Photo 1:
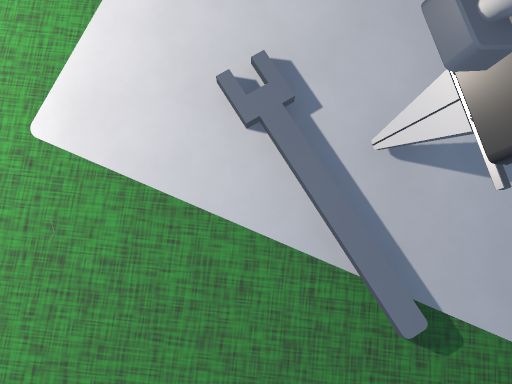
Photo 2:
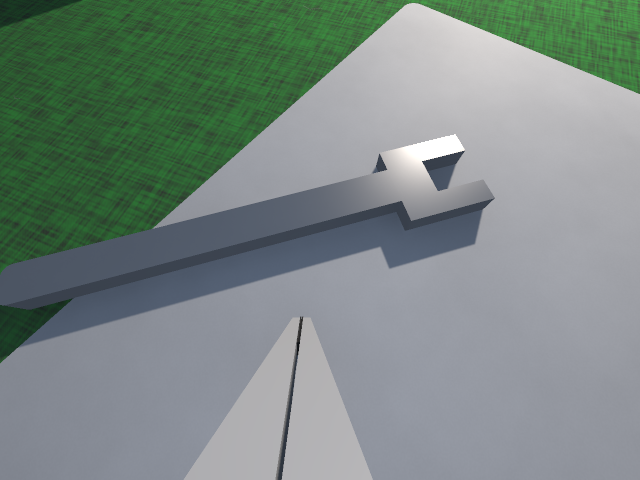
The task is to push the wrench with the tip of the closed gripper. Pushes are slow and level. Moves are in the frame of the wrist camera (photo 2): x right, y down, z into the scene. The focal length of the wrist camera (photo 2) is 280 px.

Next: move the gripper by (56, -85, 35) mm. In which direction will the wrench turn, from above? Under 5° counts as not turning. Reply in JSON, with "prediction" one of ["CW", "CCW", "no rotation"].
{"prediction": "CCW"}
